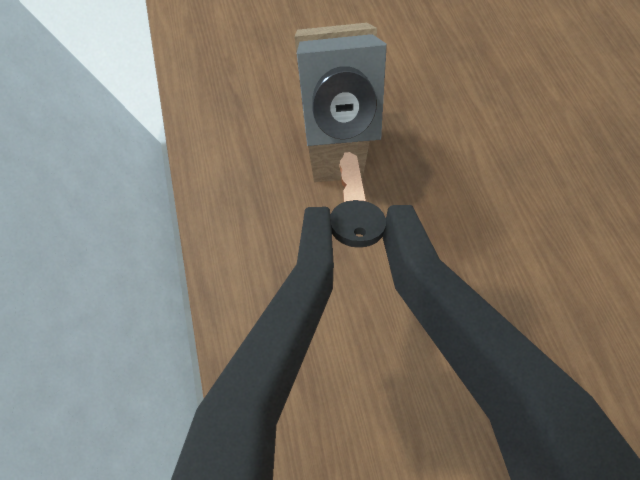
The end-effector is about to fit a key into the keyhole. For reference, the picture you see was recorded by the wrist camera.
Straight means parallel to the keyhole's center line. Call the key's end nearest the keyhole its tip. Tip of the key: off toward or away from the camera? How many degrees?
Toward, 9.9°

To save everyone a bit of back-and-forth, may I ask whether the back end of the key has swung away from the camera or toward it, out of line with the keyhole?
Away

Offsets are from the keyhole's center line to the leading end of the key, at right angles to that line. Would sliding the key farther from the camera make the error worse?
Yes

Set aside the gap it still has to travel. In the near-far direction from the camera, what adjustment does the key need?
Move it nearer the camera.

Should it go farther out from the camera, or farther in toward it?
Farther in toward the camera, 10 mm.

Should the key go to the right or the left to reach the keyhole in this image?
The right
